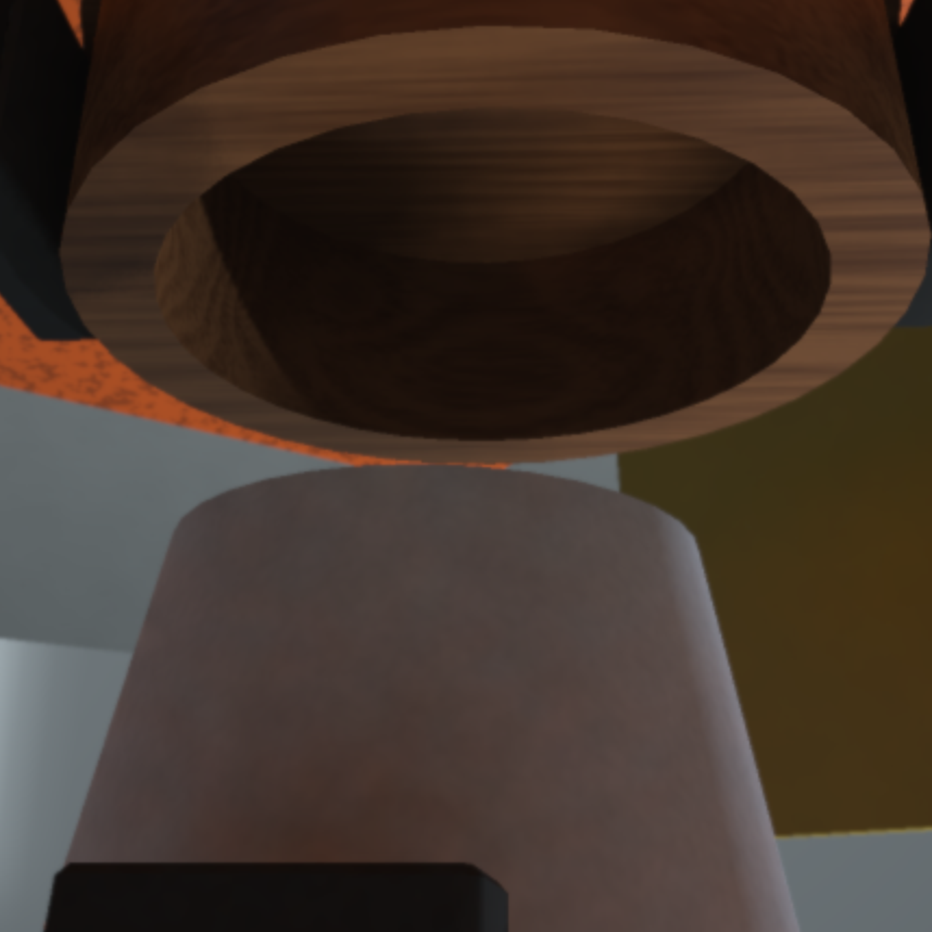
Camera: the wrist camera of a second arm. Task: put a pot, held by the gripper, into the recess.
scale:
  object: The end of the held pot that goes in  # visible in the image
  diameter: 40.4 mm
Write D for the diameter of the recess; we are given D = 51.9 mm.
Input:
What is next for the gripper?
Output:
Shift the pot 4.3 mm right and 6.7 mm to the near side. Then push it straight in.

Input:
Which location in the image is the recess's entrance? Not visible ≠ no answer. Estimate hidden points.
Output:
(489, 318)

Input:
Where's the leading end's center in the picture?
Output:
(435, 563)

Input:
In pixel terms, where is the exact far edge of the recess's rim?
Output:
(483, 440)

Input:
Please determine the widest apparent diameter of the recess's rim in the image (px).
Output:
672 px

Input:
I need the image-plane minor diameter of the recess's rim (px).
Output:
330 px

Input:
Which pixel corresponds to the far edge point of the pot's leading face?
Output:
(439, 628)

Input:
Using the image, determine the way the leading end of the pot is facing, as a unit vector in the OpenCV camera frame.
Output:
[0.02, -0.90, 0.43]

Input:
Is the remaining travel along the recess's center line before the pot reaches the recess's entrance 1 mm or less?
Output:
no

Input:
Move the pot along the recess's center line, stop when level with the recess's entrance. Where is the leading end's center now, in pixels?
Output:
(436, 356)
